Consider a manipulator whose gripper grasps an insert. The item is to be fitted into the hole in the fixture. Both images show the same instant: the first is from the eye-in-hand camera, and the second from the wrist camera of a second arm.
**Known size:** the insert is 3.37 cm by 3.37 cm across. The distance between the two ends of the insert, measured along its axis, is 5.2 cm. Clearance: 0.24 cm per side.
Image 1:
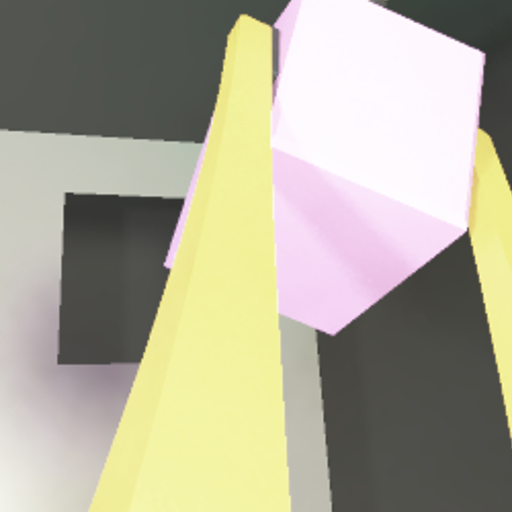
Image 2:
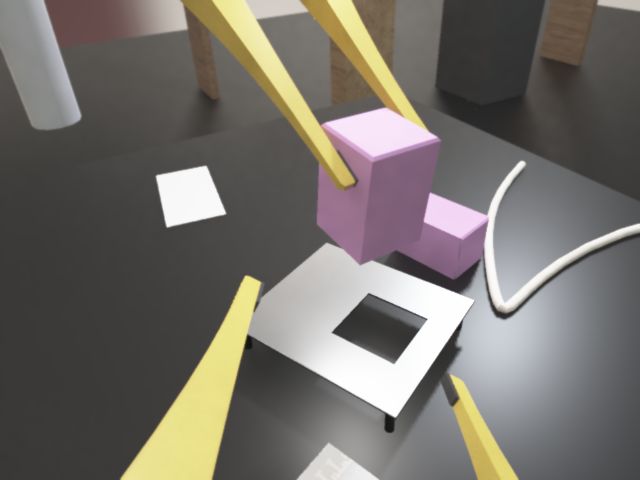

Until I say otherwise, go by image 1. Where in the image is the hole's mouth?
(141, 276)
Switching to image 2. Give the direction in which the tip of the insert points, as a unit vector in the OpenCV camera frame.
[-0.04, 0.78, 0.63]
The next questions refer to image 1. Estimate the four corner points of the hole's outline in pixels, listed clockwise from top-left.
(64, 192), (214, 199), (220, 362), (57, 364)
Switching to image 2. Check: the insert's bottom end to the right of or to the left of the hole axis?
left
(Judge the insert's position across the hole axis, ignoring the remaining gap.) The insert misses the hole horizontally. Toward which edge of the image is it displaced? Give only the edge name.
left
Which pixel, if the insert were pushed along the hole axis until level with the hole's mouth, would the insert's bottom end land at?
(365, 330)
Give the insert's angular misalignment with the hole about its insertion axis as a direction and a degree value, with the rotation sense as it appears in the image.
clockwise 21 deg
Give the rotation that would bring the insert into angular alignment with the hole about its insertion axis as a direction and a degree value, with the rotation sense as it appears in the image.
anticlockwise 21 deg
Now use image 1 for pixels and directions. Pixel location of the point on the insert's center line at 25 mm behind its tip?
(319, 163)
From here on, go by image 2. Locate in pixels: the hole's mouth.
(380, 325)
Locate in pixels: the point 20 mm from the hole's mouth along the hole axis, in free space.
(381, 298)
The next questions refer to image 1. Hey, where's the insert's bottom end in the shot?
(268, 219)
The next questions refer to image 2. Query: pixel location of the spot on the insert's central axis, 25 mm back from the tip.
(373, 187)
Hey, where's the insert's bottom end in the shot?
(367, 234)
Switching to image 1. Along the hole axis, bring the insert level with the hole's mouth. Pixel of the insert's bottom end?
(171, 298)
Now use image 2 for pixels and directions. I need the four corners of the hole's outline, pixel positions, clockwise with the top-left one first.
(368, 292), (428, 318), (394, 364), (330, 332)
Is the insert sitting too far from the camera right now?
No
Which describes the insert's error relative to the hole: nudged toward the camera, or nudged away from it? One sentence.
It's nudged toward the camera.
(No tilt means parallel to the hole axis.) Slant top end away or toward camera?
away
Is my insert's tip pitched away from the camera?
Yes.
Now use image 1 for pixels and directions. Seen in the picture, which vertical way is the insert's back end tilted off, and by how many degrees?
Up, 6°
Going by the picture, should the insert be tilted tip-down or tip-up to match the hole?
tip-up
